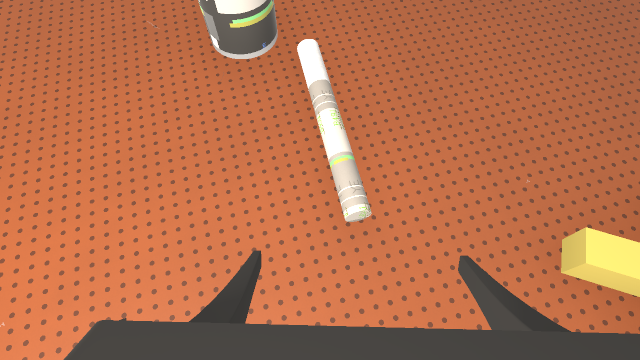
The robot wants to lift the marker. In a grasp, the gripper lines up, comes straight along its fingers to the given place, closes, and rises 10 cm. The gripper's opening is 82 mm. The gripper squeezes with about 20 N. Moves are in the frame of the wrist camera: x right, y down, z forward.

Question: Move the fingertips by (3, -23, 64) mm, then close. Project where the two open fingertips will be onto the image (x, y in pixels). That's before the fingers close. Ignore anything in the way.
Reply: (284, 195) and (423, 199)

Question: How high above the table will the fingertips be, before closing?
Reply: 11 mm

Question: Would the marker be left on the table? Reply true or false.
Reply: false
